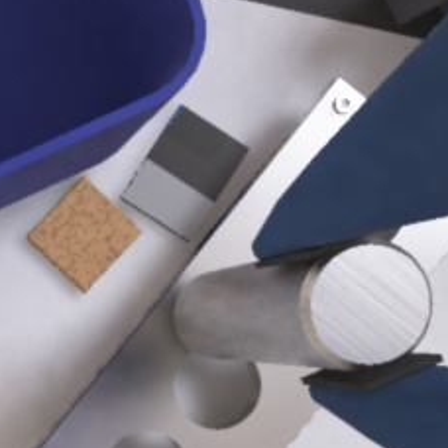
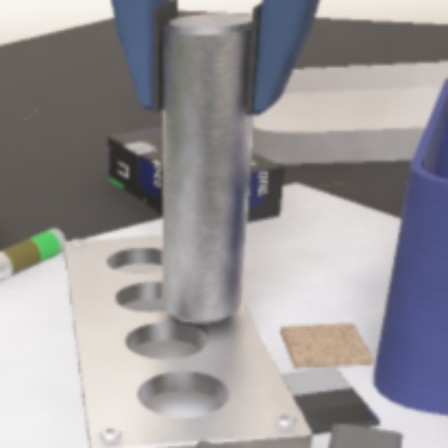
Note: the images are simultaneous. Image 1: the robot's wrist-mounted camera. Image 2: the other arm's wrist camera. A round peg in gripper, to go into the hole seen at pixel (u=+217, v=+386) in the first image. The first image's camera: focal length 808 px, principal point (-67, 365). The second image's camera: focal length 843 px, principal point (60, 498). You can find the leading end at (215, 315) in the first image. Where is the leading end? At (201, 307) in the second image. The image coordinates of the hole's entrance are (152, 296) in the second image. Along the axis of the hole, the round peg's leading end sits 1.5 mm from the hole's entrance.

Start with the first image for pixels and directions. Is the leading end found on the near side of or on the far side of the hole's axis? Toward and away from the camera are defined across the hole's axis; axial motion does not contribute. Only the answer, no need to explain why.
Near side
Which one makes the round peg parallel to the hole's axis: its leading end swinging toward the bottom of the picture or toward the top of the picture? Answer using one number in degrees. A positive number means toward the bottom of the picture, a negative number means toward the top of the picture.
0
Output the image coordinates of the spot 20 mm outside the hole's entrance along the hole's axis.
(245, 391)
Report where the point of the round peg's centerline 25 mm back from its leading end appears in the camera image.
(252, 312)
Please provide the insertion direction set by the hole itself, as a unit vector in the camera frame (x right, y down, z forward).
[0.00, -0.04, 1.00]
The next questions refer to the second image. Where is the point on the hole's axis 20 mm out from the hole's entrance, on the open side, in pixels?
(152, 235)
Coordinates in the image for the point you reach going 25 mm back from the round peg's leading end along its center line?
(204, 227)
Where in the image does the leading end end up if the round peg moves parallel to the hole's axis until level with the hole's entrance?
(201, 312)
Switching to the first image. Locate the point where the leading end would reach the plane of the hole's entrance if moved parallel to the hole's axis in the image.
(213, 315)
